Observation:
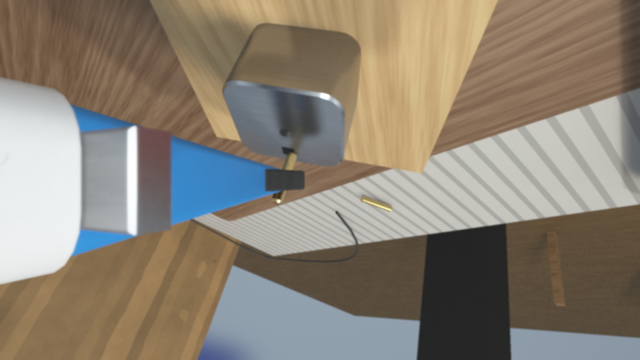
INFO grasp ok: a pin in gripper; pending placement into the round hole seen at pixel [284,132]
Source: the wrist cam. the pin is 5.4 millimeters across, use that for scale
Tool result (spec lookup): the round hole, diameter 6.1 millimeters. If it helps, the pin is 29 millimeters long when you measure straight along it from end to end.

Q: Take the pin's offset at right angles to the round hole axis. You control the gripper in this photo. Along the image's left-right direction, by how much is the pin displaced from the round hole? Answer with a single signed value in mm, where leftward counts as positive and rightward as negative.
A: -7.2 mm
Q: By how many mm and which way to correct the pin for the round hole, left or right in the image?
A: 7.2 mm left
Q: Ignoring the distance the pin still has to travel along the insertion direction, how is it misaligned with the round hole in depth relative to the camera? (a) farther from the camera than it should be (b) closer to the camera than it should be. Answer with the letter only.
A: a
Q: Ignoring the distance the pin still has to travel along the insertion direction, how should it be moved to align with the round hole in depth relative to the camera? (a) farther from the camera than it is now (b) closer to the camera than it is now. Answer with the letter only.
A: b
